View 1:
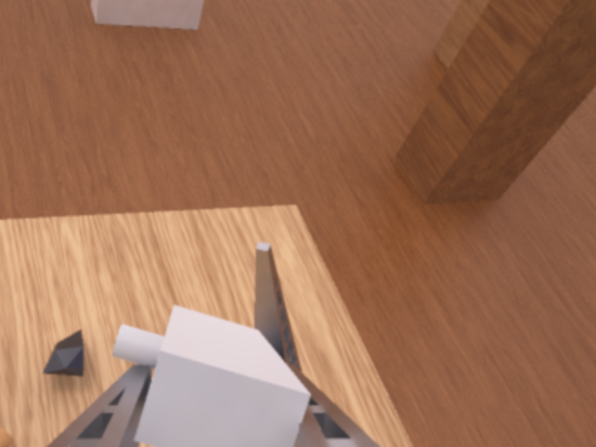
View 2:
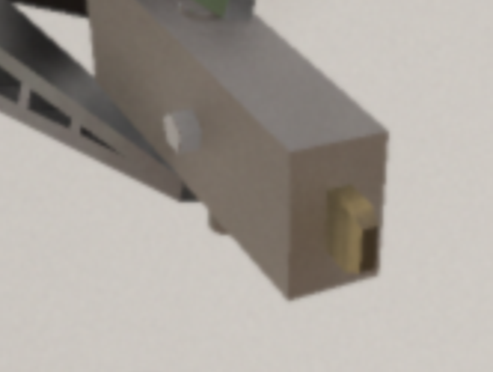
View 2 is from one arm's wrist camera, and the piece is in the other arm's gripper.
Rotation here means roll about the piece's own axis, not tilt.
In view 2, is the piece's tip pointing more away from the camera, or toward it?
toward

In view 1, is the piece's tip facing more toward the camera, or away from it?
away

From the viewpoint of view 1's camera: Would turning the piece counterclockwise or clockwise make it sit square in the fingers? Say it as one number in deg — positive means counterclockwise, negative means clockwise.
17

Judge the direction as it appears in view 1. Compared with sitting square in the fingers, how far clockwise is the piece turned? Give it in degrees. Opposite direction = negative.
17

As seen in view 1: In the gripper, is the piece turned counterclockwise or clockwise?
clockwise
